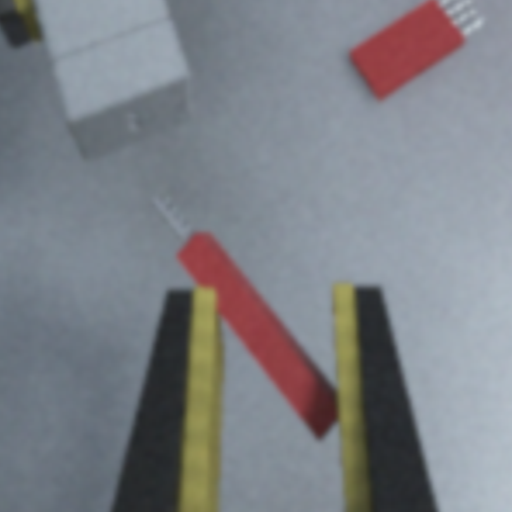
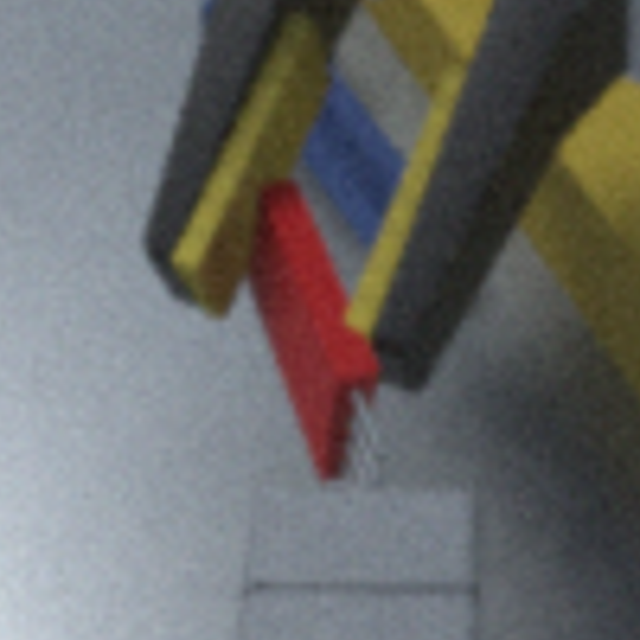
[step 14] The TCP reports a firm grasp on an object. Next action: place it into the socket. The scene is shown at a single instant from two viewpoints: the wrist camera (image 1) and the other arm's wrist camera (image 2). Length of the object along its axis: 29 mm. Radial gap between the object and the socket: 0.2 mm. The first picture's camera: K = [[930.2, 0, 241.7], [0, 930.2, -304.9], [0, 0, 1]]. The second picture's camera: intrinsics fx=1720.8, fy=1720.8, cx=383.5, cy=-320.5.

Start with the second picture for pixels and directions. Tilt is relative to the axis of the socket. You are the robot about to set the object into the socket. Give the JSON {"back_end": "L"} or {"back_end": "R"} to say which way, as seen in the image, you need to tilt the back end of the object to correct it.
{"back_end": "R"}
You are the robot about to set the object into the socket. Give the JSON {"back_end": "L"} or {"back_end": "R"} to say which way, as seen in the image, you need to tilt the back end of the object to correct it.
{"back_end": "R"}
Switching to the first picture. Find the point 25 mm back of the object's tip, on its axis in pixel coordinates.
[305, 386]
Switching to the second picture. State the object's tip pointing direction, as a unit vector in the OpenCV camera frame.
[0.34, 0.42, -0.84]
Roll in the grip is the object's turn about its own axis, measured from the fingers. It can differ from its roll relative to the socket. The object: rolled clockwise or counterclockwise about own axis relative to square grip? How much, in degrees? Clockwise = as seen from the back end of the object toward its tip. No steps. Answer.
Counterclockwise, 2 degrees
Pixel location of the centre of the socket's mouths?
[372, 595]
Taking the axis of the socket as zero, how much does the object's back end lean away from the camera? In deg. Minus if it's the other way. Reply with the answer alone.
+2
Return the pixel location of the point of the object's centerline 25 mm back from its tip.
[282, 259]
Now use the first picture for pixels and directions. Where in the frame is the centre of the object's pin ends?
[159, 200]
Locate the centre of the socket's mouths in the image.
[134, 122]
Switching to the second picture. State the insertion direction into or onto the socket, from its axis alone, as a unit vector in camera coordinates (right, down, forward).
[-0.04, 0.46, -0.89]
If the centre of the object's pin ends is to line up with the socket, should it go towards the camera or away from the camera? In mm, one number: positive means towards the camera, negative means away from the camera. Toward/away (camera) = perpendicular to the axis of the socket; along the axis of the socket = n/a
+1.4
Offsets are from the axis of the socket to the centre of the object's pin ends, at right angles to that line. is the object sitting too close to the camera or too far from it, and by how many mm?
too far from the camera, 1.4 mm
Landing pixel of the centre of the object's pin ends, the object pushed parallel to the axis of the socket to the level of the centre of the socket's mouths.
[371, 608]
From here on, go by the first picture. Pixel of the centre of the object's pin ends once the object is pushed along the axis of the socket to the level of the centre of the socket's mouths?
[136, 124]
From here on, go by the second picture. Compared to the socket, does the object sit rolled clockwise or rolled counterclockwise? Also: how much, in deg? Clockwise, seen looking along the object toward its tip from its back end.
Counterclockwise, 10 degrees
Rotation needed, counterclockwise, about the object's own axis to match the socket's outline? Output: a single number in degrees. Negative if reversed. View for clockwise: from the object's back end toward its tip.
-10
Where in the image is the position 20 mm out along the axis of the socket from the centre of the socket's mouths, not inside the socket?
[383, 363]
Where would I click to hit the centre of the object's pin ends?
[376, 493]
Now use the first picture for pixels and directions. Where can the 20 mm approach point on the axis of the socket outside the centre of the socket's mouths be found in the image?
[187, 297]
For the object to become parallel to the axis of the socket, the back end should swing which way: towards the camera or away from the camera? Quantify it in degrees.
0 degrees
